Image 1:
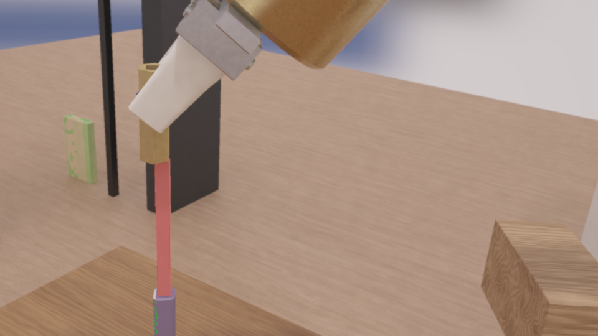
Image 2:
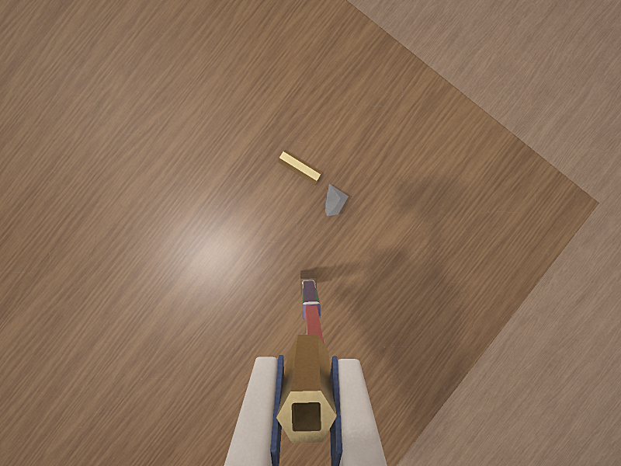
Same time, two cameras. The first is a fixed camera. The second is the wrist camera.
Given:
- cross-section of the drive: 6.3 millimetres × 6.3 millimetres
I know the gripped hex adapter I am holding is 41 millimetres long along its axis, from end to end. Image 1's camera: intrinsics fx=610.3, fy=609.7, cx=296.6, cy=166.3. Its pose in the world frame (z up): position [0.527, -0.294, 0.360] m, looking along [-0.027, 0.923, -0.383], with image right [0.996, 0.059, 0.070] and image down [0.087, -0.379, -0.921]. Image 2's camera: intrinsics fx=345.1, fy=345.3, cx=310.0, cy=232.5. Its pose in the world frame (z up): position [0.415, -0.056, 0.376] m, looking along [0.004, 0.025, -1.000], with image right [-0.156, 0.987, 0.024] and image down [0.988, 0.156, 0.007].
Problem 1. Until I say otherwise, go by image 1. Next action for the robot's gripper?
Shift the gripped hex adapter 3.4 mm to the right and 2.7 mm further from the camera. Then guide it straight on.
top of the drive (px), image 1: [162, 159]
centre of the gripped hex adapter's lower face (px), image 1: [154, 158]
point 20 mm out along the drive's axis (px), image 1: [161, 117]
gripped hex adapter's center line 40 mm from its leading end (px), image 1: [154, 70]
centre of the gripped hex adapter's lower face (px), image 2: [308, 351]
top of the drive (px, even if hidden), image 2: [316, 357]
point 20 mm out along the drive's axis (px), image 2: [319, 382]
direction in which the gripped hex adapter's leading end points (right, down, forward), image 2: [0.00, -0.03, 1.00]
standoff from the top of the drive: 1.9 mm
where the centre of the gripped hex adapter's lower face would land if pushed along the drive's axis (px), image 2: [308, 349]
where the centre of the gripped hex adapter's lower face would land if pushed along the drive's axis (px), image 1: [154, 162]
